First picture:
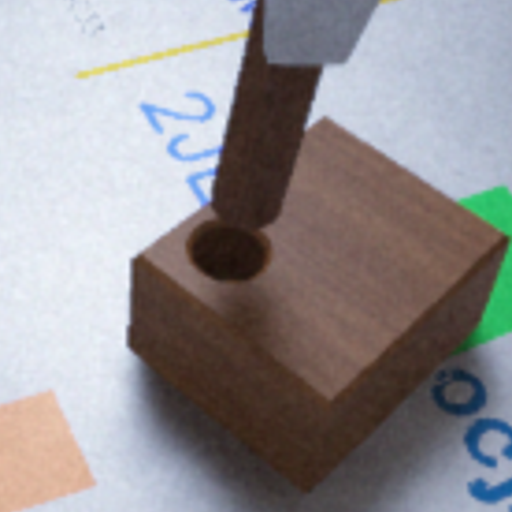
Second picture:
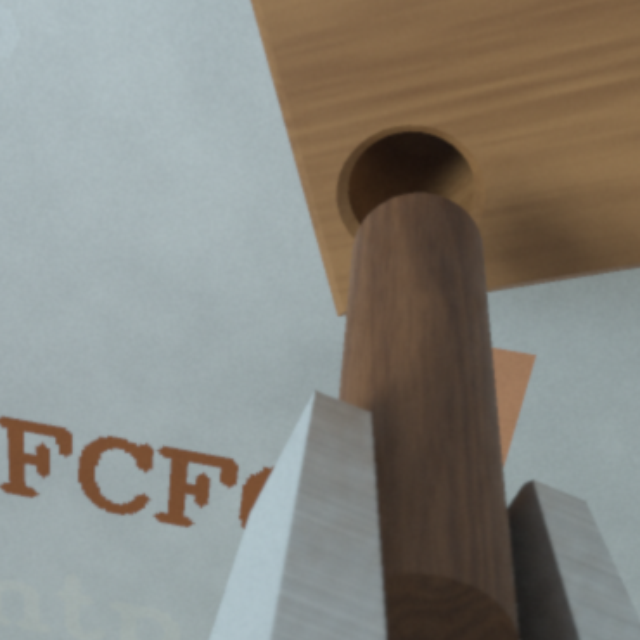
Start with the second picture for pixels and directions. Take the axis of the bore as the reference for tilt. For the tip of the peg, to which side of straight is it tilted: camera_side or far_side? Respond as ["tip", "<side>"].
["tip", "far_side"]

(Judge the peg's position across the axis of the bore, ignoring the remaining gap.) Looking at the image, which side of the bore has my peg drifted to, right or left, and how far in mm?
Right, 2.4 mm

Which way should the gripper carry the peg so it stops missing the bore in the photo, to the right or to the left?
It should carry it to the left.

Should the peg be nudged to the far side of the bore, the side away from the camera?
Yes

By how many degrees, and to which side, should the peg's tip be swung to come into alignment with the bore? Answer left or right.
4 degrees, right
